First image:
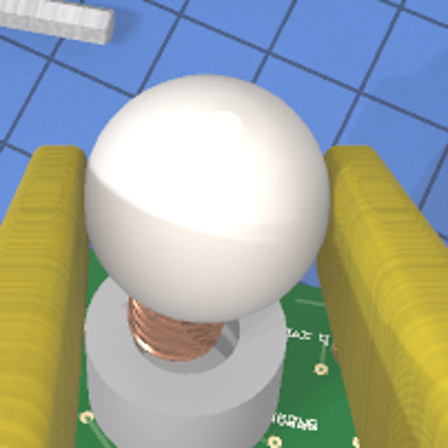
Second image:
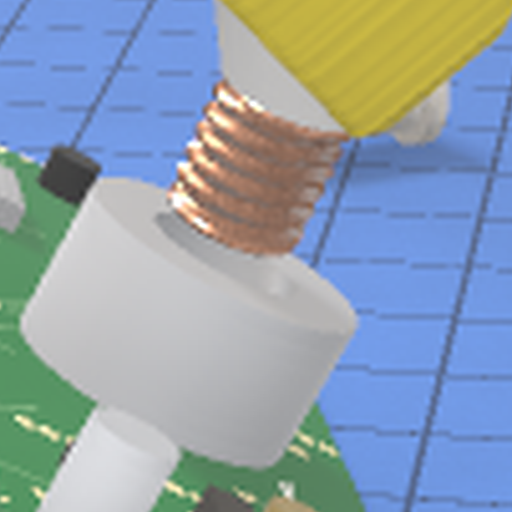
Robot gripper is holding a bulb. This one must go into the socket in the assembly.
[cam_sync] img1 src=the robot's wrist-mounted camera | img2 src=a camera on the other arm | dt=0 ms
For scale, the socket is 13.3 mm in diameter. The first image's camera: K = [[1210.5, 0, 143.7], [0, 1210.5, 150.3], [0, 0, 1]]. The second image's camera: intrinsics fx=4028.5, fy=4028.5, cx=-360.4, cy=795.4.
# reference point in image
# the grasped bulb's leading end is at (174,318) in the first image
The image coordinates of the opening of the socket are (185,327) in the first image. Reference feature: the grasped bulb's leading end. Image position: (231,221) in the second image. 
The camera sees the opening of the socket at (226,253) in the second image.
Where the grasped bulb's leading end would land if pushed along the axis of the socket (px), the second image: (217,245)
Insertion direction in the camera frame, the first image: [0.00, 0.68, 0.73]
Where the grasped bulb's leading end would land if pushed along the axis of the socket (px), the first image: (174,329)
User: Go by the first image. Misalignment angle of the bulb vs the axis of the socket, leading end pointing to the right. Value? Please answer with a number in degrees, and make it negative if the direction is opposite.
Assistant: -6
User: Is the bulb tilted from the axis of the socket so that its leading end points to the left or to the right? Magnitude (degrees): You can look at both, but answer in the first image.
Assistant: 6 deg left
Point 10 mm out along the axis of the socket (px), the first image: (187,278)
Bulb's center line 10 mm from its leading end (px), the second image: (280,115)
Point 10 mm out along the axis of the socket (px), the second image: (285,148)
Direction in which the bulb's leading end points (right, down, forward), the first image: [-0.10, 0.57, 0.81]
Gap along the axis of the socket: 2 mm
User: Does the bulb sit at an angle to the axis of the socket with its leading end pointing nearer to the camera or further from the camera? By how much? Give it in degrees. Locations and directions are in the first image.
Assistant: 8 deg further
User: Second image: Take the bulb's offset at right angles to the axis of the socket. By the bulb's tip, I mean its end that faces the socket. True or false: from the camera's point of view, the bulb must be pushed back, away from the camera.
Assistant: False
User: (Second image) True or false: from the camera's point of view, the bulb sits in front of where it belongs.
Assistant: False
